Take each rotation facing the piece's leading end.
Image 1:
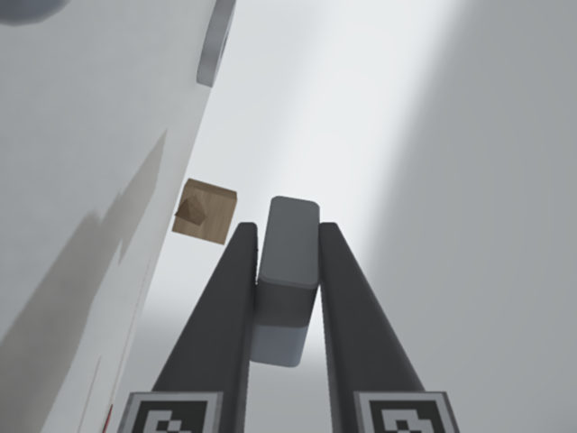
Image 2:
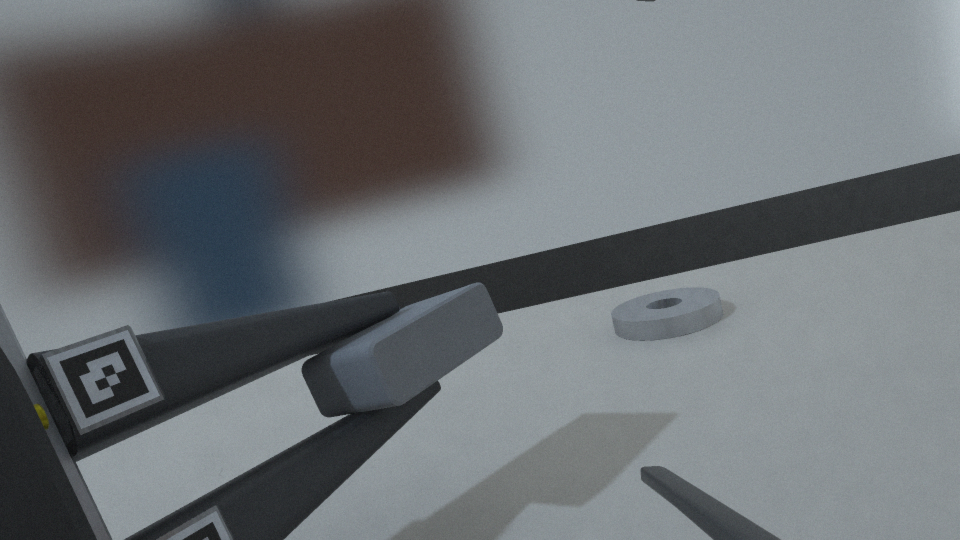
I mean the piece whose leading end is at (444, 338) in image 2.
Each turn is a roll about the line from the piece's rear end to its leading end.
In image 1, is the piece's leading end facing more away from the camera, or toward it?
Away

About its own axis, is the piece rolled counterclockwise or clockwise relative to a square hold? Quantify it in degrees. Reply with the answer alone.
Counterclockwise, 4 degrees

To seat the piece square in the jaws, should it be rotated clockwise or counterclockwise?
Clockwise
